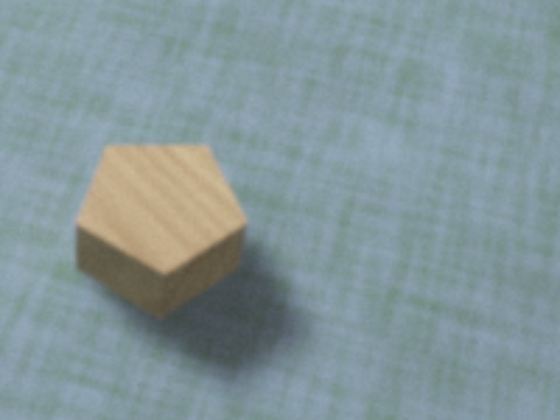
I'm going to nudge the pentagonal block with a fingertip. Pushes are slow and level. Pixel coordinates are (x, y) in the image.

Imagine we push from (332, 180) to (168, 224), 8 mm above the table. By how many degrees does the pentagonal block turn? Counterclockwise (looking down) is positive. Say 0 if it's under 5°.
0
